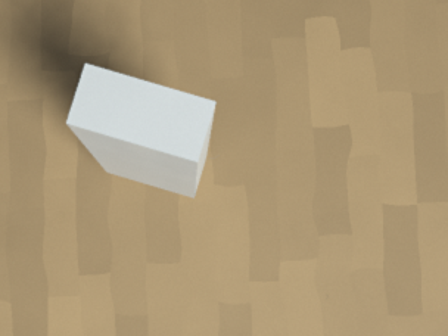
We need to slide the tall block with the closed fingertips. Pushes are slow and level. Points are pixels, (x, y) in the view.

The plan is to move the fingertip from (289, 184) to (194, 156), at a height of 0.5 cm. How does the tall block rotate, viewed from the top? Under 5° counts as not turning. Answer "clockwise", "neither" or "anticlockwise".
anticlockwise
